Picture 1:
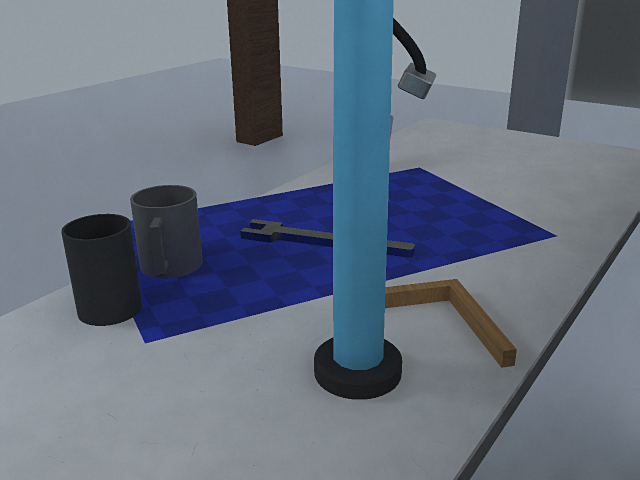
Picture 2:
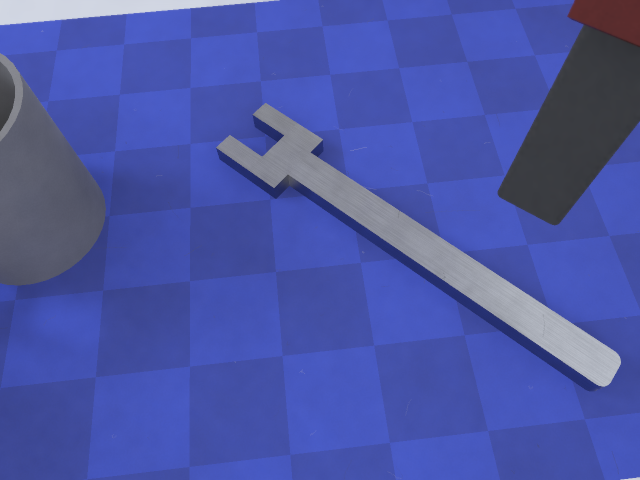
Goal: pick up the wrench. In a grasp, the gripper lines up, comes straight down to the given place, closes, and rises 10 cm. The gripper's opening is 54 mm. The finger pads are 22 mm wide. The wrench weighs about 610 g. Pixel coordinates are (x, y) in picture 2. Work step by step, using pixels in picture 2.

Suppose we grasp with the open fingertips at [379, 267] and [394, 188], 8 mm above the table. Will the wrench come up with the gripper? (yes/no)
Way in: clear.
The fingers overlap it by 5 mm from their tips.
They meet a corner or a slope.
That's too steep for friction to hold.
Answer: no
